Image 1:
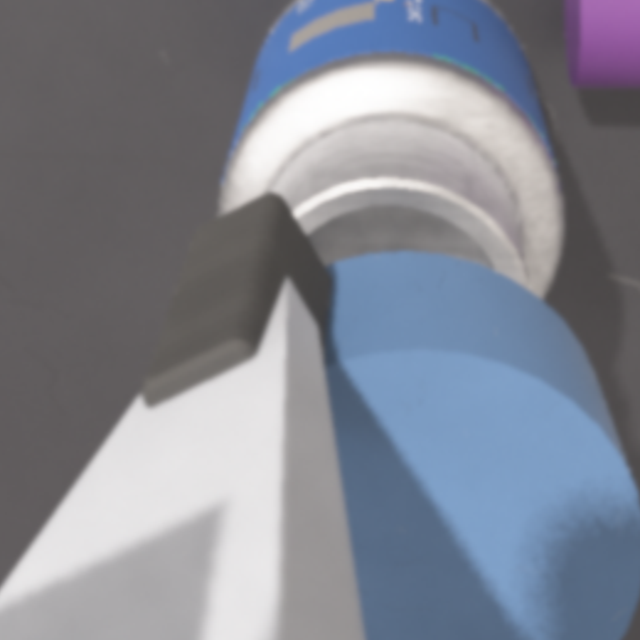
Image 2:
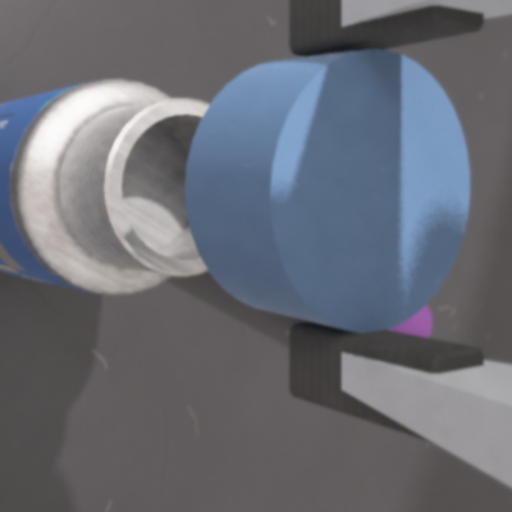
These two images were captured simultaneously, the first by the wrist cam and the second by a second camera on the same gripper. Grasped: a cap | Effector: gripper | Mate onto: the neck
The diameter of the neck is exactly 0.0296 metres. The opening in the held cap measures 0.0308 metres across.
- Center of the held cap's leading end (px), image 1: (401,437)
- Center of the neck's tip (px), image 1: (389,314)
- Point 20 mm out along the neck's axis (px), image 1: (387,410)
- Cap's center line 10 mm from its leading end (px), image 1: (408,501)
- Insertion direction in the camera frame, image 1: [0.06, -0.25, 0.97]
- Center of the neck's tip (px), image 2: (188,187)
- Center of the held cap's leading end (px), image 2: (289,186)
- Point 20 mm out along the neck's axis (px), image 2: (257,186)
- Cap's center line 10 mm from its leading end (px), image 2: (337,189)
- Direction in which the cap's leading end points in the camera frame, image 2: [-0.64, -0.04, 0.77]
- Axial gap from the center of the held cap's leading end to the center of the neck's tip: 2.58 cm
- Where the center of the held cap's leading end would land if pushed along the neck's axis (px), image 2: (195,186)
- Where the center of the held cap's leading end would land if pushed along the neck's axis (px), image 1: (400,308)
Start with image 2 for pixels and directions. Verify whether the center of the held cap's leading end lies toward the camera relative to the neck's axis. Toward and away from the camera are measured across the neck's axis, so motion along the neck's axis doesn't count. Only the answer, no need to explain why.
No
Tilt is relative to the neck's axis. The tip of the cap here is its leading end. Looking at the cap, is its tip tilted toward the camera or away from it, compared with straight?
toward
